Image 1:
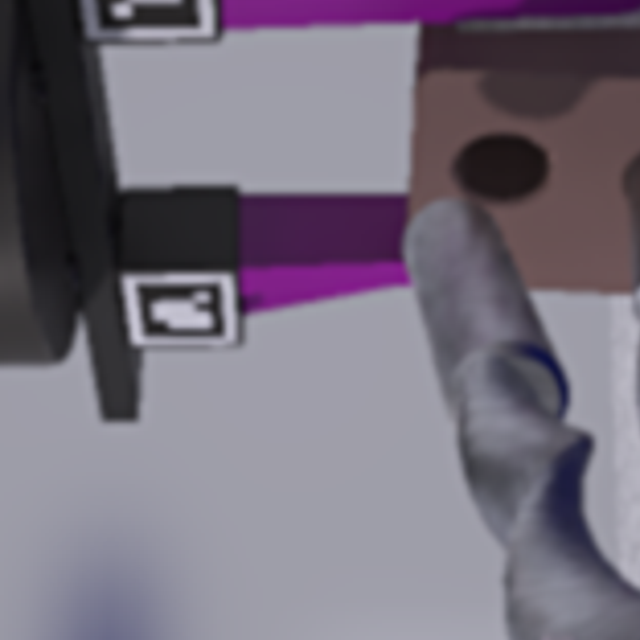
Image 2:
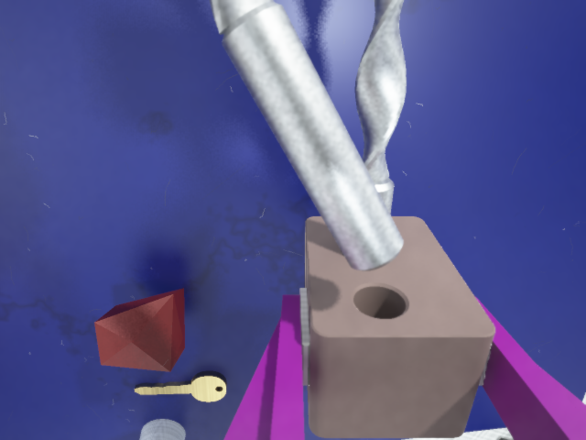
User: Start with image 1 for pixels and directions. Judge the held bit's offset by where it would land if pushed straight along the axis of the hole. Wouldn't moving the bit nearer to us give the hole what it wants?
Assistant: No
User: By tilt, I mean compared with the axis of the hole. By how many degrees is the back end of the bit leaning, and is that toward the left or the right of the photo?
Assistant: 7.7°, toward the right.
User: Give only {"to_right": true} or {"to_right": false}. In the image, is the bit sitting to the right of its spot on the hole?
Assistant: {"to_right": false}
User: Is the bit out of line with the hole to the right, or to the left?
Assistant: left
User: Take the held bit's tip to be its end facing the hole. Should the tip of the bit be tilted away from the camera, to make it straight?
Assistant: No
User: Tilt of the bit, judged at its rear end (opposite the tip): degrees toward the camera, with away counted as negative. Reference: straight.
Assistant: 29.8°
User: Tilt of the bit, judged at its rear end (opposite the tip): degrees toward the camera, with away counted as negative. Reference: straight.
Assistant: 29.8°
